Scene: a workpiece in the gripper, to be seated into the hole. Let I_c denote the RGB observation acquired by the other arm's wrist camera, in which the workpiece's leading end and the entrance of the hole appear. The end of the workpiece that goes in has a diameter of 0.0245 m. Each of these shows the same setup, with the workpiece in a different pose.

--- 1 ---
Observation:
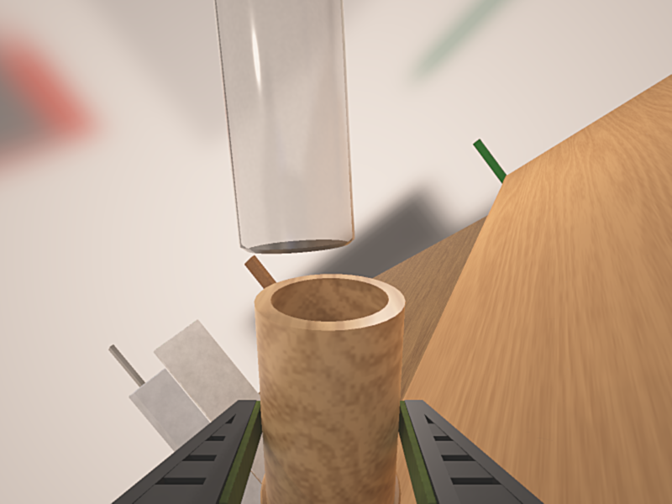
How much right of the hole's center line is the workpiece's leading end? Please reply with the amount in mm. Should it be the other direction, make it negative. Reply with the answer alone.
-6.8
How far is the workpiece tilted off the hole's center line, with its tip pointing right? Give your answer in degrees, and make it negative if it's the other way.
3.0
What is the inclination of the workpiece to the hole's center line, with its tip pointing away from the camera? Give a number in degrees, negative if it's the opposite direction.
-4.9
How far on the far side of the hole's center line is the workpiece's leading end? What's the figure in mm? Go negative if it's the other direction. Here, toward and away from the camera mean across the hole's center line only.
-0.8
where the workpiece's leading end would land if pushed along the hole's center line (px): [299, 298]
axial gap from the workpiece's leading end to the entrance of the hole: 12.0 mm

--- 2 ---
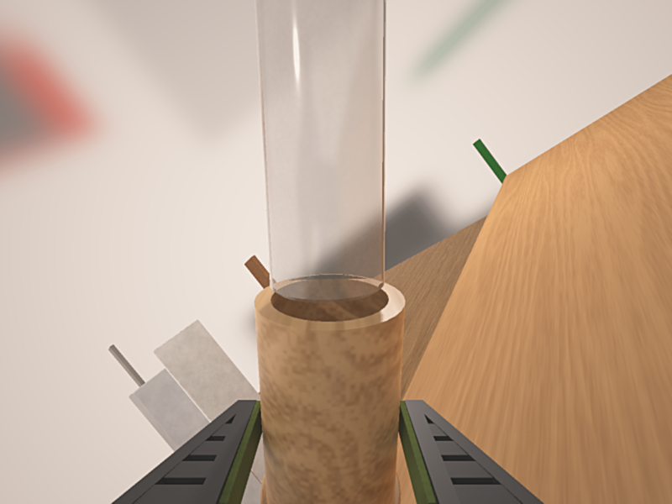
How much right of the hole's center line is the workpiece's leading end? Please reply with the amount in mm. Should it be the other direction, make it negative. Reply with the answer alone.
-0.5
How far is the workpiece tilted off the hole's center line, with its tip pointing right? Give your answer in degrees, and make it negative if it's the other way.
0.9
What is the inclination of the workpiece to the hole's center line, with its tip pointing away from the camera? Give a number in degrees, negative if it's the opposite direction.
-3.6
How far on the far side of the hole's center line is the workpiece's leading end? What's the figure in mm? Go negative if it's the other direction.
-2.5
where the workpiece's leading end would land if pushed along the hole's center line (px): [327, 300]
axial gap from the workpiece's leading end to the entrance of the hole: 3.2 mm

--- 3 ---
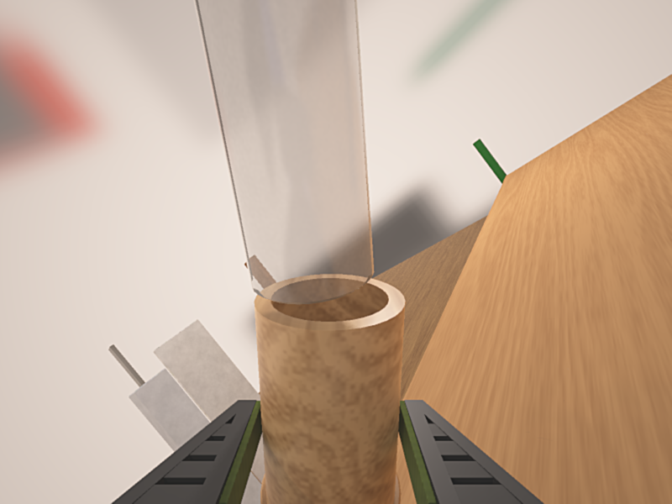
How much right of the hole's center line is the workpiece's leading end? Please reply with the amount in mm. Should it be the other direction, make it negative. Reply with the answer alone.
-3.5
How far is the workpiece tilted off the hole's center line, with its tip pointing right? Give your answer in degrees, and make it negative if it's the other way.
5.8
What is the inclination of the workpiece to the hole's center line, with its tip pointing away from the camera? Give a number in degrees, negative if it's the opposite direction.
5.5
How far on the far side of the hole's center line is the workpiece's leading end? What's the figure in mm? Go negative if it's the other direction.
-6.5
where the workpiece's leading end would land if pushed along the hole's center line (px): [314, 307]
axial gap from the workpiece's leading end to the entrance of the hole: 6.5 mm

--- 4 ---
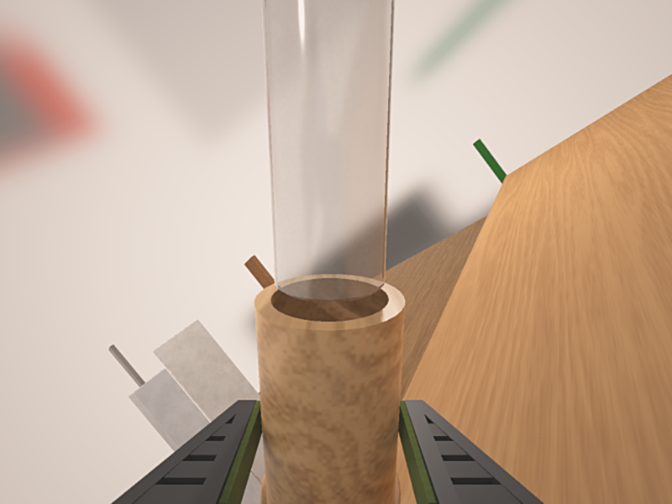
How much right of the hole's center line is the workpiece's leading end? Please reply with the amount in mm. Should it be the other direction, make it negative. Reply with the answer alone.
0.0
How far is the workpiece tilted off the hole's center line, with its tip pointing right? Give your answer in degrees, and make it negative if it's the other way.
0.0
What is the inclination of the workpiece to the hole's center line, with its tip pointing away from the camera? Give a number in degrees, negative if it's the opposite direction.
0.0
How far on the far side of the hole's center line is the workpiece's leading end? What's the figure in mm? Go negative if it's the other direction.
0.0
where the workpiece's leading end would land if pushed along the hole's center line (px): [329, 295]
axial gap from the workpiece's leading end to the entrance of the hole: 3.0 mm

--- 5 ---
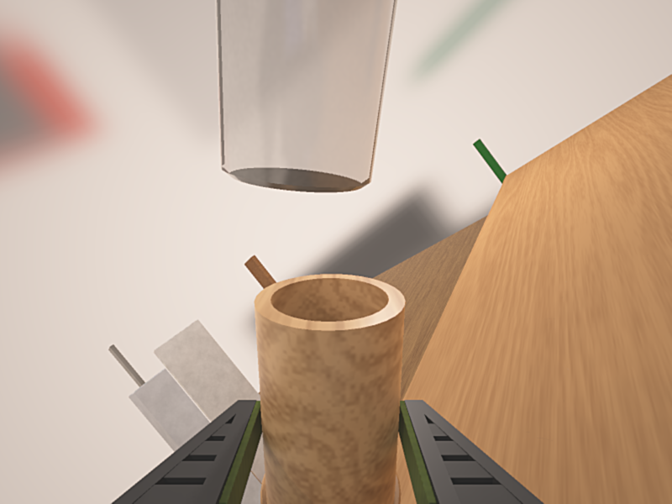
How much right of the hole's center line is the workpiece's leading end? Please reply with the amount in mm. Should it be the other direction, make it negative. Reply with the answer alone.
-5.8
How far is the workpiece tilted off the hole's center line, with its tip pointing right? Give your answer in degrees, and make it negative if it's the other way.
-5.4
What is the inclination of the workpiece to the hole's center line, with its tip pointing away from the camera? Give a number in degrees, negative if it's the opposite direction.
9.1
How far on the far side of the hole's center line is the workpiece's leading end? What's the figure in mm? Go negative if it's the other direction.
-13.0
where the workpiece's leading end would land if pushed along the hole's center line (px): [301, 321]
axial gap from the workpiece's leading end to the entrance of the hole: 26.2 mm

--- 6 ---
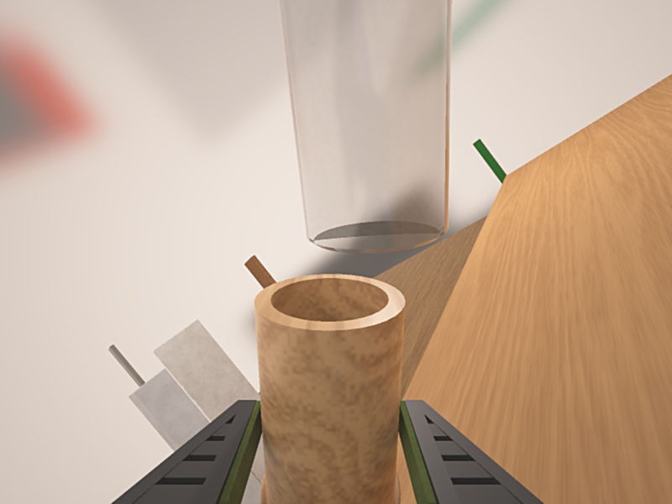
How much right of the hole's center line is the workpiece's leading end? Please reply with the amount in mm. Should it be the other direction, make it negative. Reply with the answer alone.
8.9
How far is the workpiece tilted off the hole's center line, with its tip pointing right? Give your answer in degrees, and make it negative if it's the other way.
4.9
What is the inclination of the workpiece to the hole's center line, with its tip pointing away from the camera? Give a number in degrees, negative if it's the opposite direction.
4.1
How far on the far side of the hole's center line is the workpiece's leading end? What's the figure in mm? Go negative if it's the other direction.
-12.0
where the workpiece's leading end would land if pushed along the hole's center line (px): [372, 319]
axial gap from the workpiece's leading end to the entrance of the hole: 16.5 mm

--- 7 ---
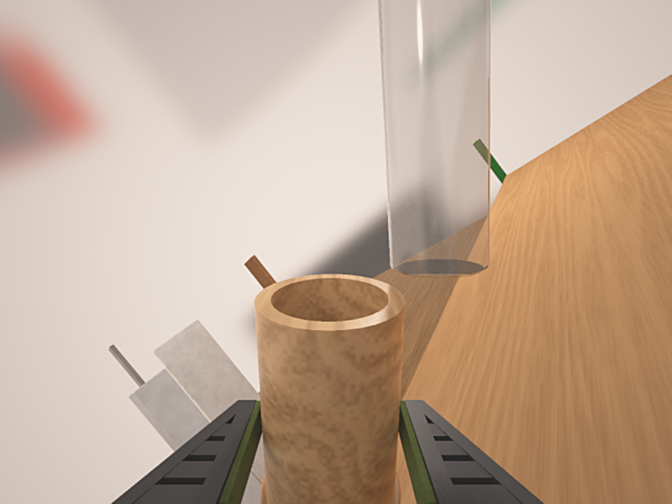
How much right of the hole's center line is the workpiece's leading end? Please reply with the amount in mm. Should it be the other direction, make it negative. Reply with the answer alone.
25.7
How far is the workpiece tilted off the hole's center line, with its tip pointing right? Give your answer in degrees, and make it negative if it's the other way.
4.9
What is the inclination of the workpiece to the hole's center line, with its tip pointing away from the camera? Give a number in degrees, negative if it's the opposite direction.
-2.5
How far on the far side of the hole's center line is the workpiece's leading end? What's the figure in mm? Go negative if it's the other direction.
16.6
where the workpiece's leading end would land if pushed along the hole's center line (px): [436, 279]
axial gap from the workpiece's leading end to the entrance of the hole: 3.3 mm

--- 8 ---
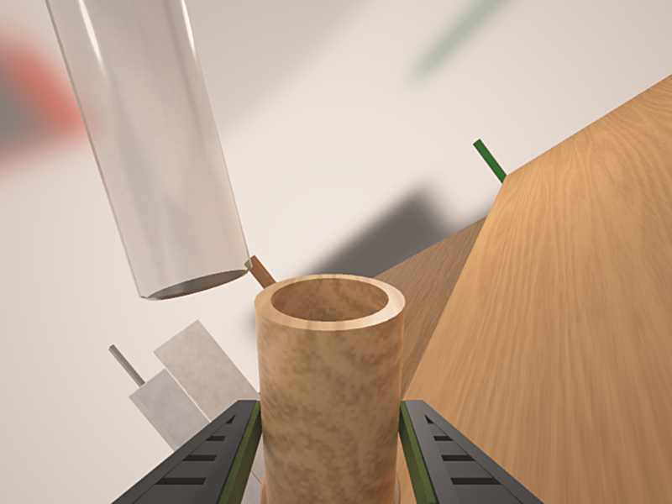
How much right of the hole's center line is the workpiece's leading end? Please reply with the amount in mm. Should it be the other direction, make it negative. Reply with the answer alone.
-28.8
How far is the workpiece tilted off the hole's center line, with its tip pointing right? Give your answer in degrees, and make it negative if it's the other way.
10.4
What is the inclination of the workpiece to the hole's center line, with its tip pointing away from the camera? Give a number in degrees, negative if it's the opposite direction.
-6.9
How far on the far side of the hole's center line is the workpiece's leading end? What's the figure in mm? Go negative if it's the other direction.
8.3
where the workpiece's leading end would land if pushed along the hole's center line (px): [201, 293]
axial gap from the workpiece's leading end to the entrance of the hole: 2.5 mm
